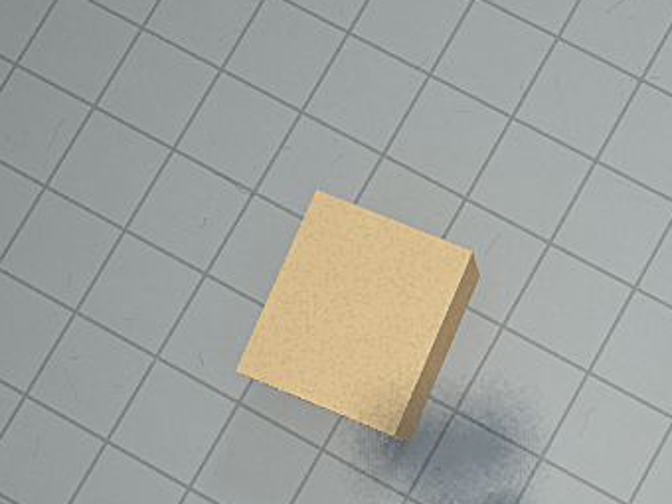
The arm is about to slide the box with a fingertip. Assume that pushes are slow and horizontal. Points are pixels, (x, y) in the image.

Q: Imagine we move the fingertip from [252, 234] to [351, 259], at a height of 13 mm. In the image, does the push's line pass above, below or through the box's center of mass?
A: Above it

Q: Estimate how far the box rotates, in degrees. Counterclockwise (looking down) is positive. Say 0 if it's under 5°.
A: -22
